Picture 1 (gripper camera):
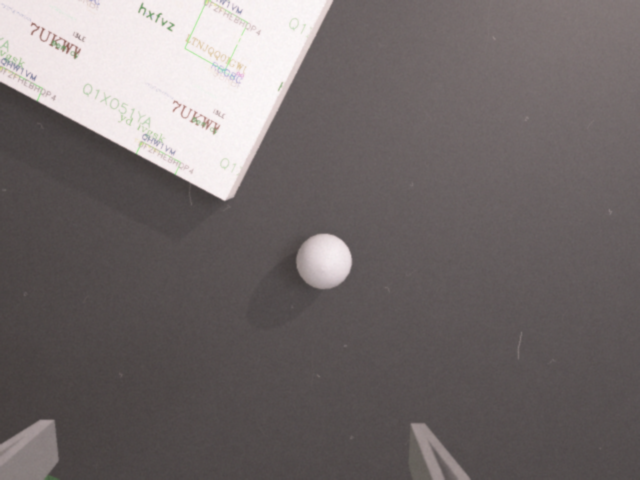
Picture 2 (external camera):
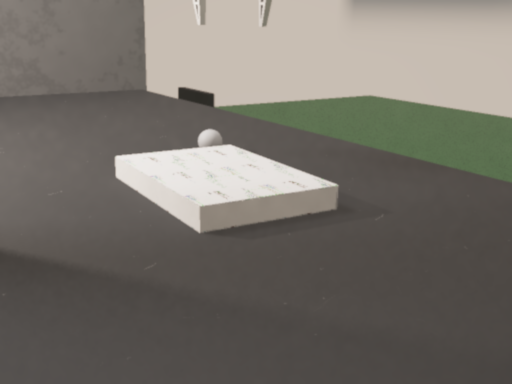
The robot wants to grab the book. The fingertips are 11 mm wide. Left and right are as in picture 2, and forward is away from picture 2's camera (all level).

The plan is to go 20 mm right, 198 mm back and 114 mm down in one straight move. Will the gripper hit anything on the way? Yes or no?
No
